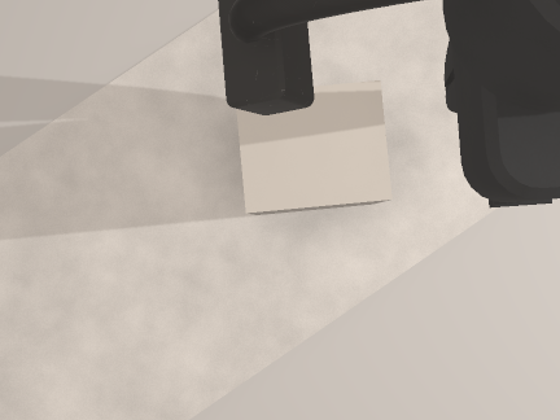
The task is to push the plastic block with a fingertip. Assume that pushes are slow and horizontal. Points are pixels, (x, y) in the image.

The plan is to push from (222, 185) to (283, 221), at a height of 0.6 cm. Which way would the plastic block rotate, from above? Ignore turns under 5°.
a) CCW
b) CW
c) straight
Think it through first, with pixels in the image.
In the image, it goes mostly right.
The center of mass is at (311, 155). Projected to the push's height, it's at (310, 160).
The push's line passes below the center of mass.
Pushing right, below the center of mass, turns it counterclockwise.
Answer: a
